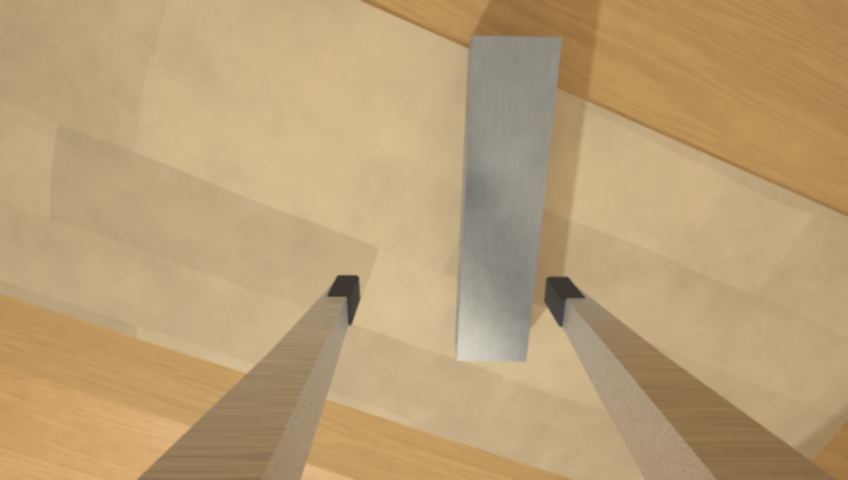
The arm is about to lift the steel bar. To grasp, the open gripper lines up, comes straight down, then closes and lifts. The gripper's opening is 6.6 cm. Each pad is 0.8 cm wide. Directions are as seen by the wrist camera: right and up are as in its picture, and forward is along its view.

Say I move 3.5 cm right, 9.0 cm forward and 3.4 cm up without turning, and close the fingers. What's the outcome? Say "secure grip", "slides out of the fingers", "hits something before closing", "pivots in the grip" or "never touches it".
secure grip

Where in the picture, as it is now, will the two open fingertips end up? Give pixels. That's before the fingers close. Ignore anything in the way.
[445, 210] and [559, 211]

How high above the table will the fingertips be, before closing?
1.3 cm
